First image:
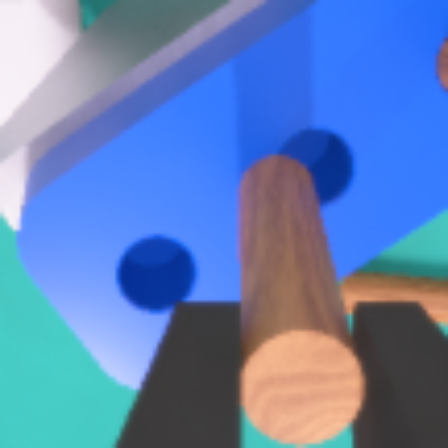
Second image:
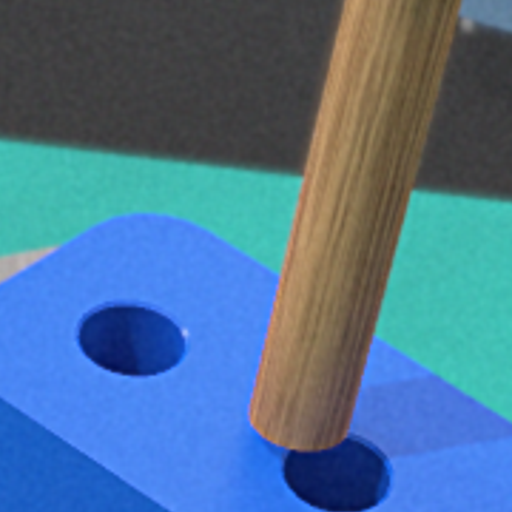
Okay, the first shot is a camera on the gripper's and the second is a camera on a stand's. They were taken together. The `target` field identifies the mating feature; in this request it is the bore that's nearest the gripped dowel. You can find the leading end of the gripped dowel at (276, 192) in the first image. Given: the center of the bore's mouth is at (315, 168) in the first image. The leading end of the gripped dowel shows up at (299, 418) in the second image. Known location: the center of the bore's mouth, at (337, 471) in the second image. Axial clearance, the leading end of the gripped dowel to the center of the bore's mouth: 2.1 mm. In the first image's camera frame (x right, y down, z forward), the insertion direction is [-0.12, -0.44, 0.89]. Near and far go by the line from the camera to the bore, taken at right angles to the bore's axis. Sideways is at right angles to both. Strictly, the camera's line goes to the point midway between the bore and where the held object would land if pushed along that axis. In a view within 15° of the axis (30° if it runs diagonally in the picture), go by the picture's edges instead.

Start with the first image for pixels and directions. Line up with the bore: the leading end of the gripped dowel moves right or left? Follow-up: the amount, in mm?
Right, 6 mm
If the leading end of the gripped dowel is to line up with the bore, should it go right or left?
Right
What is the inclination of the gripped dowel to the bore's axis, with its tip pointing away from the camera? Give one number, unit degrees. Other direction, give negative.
6
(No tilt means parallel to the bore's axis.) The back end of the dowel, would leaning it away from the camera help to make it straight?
Yes
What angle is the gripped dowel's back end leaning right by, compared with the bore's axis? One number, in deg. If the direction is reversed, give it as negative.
-4
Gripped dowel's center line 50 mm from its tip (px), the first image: (294, 332)
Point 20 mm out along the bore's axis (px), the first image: (346, 215)
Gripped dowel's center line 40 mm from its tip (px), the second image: (391, 52)
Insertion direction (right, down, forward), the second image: [-0.31, 0.78, 0.54]
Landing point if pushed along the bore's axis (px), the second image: (294, 434)
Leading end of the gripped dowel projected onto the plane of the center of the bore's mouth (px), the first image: (274, 187)
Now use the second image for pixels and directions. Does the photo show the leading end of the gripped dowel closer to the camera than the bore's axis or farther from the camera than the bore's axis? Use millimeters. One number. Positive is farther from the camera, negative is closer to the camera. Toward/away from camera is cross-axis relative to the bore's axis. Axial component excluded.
3
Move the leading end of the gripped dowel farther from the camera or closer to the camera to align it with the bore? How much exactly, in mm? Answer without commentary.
Closer, 3 mm
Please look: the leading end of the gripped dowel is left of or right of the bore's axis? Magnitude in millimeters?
Left, 5 mm
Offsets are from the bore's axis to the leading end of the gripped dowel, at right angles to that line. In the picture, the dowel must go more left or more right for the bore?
More right
